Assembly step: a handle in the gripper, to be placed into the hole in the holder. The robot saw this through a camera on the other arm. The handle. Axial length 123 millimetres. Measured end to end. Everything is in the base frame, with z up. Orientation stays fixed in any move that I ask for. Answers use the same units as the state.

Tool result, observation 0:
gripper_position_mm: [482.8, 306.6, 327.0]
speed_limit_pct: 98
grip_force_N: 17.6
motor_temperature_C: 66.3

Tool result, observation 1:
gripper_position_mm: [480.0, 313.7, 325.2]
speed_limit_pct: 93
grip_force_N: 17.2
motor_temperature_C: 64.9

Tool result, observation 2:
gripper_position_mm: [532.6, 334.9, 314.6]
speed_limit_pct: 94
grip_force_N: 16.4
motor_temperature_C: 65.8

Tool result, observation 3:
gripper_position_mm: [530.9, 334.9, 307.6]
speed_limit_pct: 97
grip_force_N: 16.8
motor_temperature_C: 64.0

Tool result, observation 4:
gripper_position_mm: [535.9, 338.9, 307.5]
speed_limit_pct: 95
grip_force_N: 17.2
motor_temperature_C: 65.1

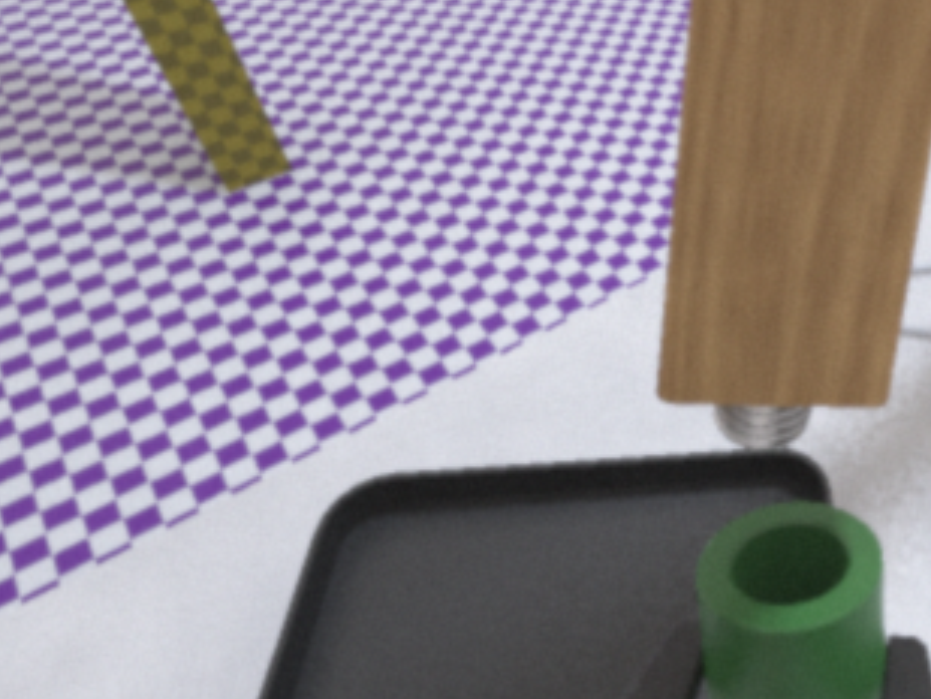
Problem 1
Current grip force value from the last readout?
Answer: 17.2 N
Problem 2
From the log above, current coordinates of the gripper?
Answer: [535.9, 338.9, 307.5]
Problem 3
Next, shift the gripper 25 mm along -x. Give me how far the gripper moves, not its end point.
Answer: [-25.0, 0.0, 0.0]
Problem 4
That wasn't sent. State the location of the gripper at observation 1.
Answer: [480.0, 313.7, 325.2]
